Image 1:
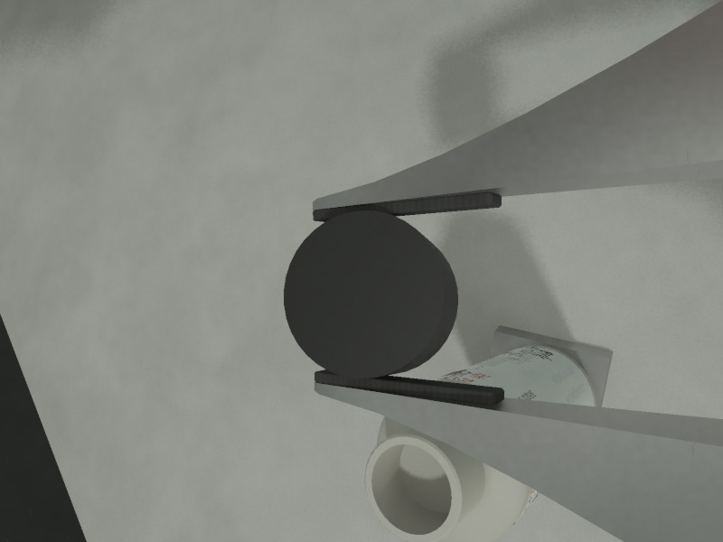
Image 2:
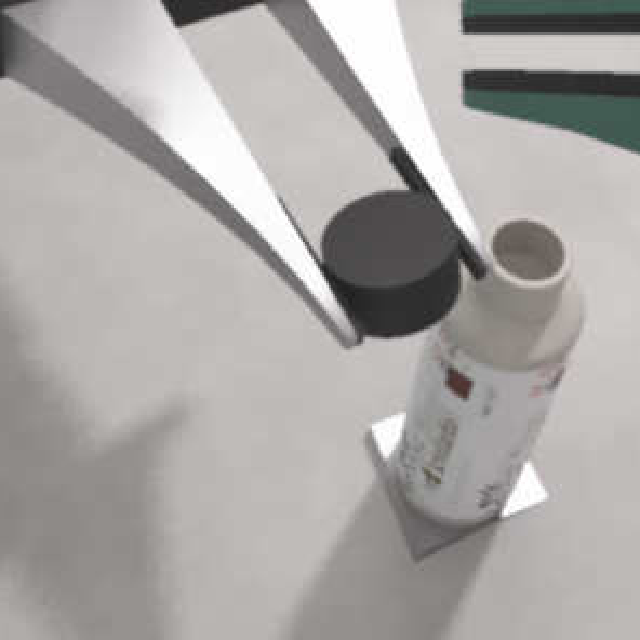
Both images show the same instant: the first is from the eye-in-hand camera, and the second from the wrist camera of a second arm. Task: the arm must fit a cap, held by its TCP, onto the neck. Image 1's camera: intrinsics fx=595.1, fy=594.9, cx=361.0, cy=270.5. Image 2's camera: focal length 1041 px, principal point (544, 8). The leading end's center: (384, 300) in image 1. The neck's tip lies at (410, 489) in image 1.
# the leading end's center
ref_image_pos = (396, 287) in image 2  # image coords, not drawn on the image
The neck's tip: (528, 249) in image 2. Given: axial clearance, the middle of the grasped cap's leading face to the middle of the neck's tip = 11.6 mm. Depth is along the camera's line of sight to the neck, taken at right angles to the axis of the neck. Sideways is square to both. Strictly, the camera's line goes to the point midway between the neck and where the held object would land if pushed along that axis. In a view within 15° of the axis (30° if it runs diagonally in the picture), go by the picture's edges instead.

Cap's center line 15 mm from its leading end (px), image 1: (360, 293)
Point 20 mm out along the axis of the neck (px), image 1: (360, 524)
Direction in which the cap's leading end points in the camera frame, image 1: [0.30, 0.12, 0.94]
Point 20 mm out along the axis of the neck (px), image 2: (546, 195)
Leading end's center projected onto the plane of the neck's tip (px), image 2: (389, 319)
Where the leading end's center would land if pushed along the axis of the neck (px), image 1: (411, 297)

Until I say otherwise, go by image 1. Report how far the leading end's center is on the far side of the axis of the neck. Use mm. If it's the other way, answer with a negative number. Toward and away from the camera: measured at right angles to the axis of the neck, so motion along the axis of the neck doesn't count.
-17

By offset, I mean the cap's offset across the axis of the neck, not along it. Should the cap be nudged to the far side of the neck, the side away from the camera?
Yes

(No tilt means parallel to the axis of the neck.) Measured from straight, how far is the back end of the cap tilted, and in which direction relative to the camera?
14.8°, toward the camera

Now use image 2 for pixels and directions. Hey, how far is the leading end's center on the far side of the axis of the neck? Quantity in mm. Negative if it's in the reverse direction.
-29

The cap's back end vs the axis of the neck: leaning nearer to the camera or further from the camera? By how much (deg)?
Further, 3.8°

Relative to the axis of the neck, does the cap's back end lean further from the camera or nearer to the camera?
Further
